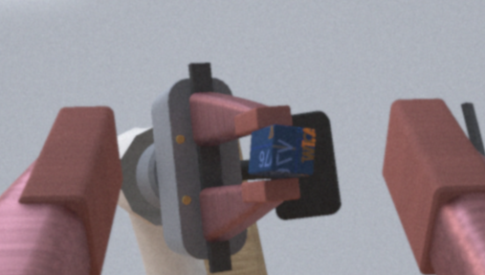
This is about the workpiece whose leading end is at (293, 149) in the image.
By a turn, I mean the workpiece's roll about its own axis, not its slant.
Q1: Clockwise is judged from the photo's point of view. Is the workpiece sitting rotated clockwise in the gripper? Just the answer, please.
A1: yes
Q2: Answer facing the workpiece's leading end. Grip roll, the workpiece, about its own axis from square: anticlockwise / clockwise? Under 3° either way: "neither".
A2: clockwise
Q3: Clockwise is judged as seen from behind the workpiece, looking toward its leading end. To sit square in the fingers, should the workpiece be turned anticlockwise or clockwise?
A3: clockwise
